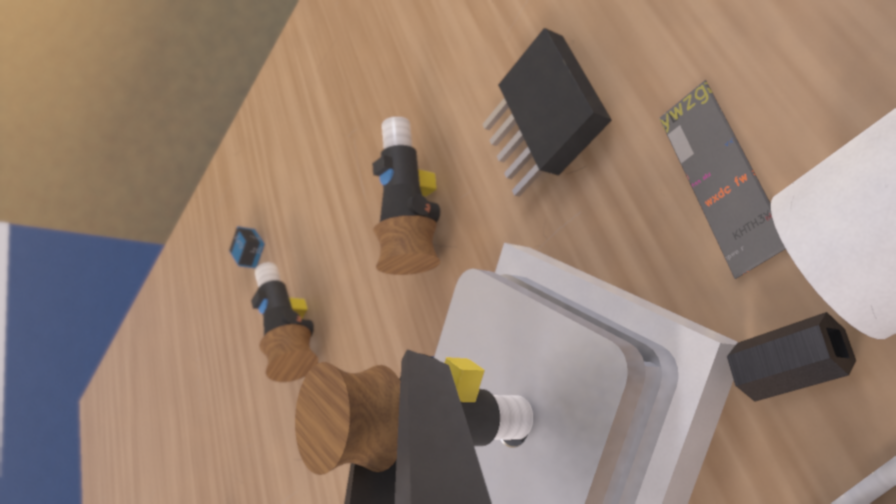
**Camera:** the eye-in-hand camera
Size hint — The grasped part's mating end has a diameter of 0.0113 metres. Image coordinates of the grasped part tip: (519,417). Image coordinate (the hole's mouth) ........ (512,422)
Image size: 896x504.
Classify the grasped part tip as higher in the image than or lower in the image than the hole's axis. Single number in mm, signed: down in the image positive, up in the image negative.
-1
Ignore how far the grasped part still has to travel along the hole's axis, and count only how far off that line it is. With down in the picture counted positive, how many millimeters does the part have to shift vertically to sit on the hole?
1 mm
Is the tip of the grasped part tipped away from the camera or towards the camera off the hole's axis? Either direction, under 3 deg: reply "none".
none
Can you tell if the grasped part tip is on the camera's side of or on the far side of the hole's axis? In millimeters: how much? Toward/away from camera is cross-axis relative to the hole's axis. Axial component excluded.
3 mm to the camera's side
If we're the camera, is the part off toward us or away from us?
toward us
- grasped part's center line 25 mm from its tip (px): (445,417)
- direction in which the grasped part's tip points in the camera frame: [0.78, 0.13, 0.62]
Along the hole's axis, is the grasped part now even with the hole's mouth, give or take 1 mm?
yes
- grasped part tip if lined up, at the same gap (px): (511,422)
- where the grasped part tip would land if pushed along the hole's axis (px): (519,417)
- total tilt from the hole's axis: 0.0 deg
